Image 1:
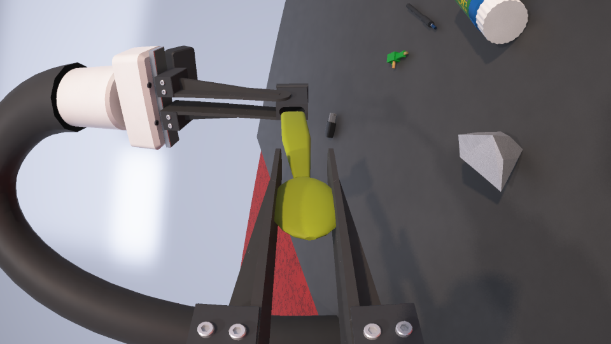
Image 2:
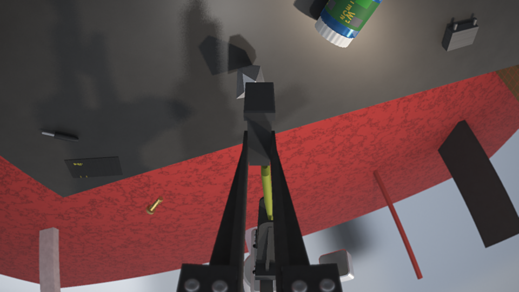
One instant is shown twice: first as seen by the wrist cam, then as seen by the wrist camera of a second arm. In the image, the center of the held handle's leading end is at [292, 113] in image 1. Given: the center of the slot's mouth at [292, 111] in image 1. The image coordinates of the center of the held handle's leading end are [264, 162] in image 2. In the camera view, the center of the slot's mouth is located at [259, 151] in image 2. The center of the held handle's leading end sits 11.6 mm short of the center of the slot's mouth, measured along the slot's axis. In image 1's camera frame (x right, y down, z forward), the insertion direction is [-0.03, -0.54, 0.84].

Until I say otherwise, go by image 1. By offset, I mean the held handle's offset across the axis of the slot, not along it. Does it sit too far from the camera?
No.

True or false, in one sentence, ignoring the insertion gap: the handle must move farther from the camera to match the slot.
True, it must move farther from the camera.

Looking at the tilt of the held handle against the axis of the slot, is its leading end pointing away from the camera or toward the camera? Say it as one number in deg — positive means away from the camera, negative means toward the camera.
4

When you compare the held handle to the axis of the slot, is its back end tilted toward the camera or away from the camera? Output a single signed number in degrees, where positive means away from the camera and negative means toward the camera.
-4

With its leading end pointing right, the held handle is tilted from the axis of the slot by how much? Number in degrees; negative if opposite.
-3

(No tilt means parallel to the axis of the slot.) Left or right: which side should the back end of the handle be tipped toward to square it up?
Left
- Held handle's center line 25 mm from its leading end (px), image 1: [294, 127]
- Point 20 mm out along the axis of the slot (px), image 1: [291, 123]
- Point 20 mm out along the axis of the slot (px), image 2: [259, 171]
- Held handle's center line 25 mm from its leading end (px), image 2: [266, 183]
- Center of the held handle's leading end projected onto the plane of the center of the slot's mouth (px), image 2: [265, 150]
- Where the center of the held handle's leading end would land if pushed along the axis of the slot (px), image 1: [292, 107]

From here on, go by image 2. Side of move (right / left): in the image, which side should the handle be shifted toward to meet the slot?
Left

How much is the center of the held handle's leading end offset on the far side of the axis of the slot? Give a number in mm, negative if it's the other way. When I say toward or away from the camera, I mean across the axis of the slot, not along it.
1

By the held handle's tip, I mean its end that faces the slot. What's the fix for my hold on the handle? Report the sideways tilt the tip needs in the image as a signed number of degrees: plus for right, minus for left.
4°

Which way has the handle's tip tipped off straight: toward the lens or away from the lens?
Toward the lens, by 3°.

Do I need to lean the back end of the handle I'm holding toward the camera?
Yes.
